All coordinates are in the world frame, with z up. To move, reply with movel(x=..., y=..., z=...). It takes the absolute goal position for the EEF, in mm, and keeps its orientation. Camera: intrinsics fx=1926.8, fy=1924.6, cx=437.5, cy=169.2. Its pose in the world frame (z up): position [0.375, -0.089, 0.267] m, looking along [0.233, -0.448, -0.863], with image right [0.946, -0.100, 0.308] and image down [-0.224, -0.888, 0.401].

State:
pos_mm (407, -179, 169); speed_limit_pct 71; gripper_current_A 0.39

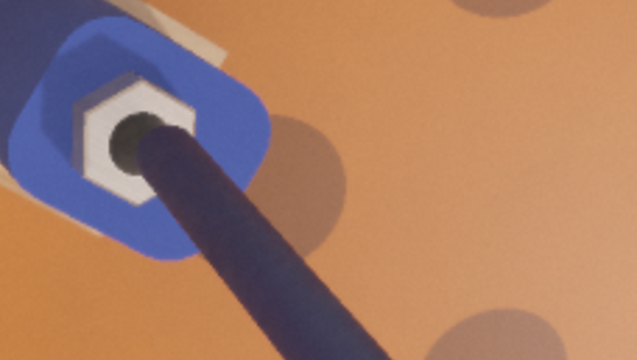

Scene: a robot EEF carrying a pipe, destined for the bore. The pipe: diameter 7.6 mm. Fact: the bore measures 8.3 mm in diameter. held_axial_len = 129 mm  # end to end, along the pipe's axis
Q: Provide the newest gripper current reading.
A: 0.39 A

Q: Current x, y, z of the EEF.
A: (407, -179, 169)

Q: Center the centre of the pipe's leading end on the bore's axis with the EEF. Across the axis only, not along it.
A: movel(x=408, y=-182, z=169)

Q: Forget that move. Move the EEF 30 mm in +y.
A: movel(x=407, y=-149, z=169)
